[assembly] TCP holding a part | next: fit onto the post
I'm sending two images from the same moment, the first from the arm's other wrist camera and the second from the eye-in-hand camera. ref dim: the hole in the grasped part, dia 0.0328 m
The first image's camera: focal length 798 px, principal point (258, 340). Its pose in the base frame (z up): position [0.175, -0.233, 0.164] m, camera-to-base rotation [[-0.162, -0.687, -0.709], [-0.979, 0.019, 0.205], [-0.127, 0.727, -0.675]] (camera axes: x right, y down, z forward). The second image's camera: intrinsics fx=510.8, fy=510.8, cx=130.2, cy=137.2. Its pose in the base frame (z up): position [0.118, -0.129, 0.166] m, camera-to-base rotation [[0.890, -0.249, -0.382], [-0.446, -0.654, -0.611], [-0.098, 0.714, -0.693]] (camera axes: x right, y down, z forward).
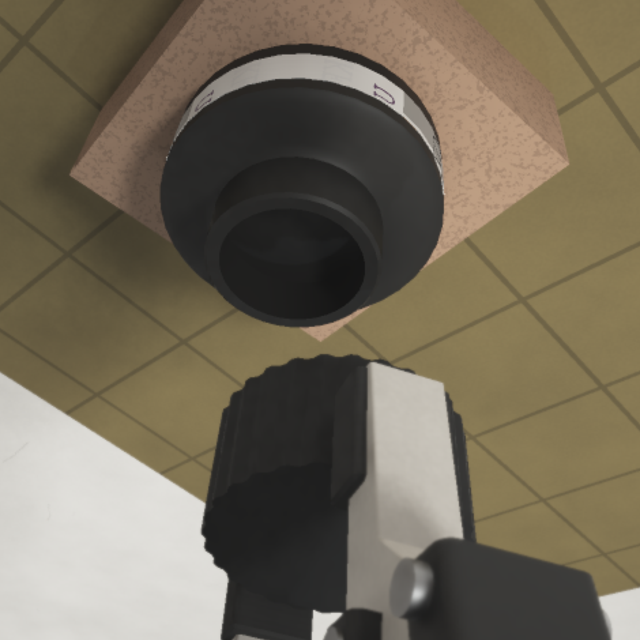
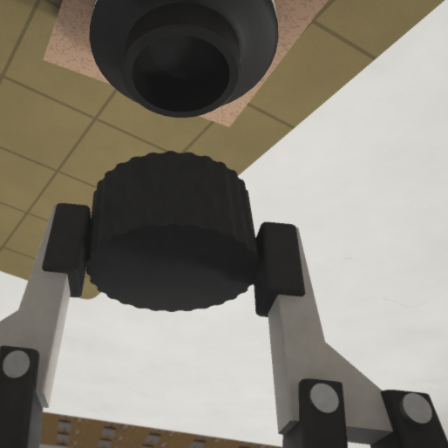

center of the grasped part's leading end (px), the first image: (340, 440)
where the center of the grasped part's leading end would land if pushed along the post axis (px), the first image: (351, 289)
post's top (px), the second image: (180, 76)
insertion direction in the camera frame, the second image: [0.10, -0.71, 0.69]
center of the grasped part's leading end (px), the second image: (170, 203)
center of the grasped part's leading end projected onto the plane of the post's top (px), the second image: (175, 108)

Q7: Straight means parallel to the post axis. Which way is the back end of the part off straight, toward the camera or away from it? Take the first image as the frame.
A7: Toward the camera, by 4°.
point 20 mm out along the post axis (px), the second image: (177, 128)
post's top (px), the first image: (291, 267)
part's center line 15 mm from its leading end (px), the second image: (171, 257)

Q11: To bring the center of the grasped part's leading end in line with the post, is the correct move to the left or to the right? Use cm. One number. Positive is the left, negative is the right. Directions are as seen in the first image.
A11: 1.12

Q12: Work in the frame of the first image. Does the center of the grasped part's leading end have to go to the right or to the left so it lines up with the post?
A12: left

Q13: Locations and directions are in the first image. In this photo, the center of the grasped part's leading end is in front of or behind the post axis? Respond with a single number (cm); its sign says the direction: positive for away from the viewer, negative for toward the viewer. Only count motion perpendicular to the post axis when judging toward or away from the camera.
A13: 0.38

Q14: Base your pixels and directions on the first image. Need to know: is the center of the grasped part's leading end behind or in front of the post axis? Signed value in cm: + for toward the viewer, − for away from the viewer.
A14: -0.38
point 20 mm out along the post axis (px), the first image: (279, 349)
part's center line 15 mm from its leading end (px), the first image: (336, 523)
